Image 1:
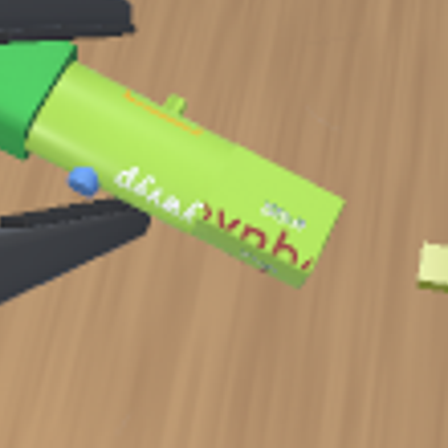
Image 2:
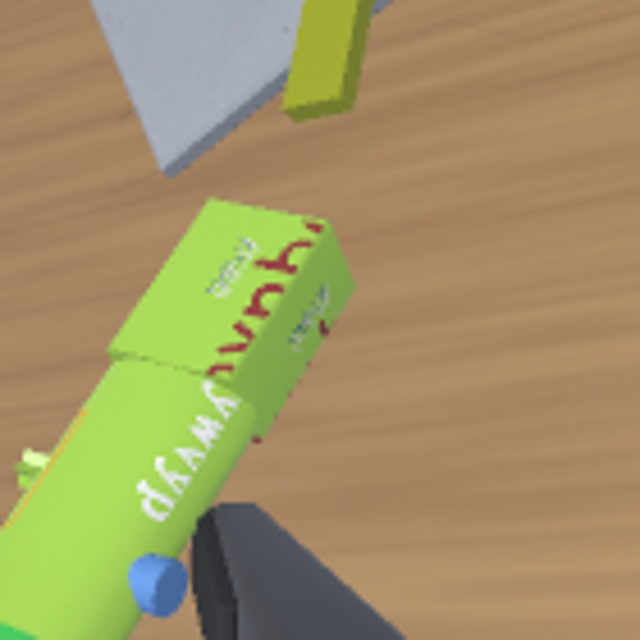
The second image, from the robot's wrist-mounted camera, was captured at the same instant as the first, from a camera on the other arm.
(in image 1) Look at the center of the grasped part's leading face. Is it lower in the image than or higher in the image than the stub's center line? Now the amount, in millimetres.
Higher, 0.5 mm
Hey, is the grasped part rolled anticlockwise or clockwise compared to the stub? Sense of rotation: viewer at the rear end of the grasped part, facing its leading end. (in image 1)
Clockwise
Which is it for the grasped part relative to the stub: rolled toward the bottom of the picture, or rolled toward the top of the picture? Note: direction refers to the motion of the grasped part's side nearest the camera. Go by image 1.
Down
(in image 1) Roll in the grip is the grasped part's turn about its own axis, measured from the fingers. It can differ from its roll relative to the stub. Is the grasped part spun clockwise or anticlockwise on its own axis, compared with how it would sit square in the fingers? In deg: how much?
Anticlockwise, 27 degrees
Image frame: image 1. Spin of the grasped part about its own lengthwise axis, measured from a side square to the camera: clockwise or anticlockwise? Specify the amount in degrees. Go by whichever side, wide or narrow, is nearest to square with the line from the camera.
Anticlockwise, 20 degrees
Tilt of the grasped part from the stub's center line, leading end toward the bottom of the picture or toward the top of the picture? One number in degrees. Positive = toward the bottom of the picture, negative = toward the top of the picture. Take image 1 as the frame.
18
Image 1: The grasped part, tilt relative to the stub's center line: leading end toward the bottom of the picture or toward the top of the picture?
Down
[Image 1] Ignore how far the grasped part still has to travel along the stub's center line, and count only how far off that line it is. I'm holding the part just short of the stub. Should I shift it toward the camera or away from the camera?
I should shift it away from the camera.
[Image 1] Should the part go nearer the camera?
No
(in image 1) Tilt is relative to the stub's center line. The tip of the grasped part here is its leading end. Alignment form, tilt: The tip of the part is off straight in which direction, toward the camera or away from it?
The tip is off straight by 9° away from the camera.
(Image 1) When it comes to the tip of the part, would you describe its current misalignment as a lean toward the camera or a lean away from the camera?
Away
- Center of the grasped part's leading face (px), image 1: (322, 245)
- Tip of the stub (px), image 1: (419, 265)
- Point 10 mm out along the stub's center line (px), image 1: (347, 253)
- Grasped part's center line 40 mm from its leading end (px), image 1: (61, 110)
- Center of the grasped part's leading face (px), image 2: (283, 241)
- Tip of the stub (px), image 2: (317, 110)
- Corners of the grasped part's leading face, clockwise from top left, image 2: (208, 195), (331, 218), (359, 288), (239, 263)
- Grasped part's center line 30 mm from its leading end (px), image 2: (95, 532)
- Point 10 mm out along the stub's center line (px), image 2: (297, 213)
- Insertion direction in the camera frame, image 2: [0.19, -0.93, 0.31]
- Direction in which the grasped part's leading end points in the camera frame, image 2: [0.50, -0.78, 0.39]
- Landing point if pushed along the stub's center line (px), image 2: (311, 99)
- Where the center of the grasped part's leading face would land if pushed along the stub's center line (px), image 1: (420, 261)
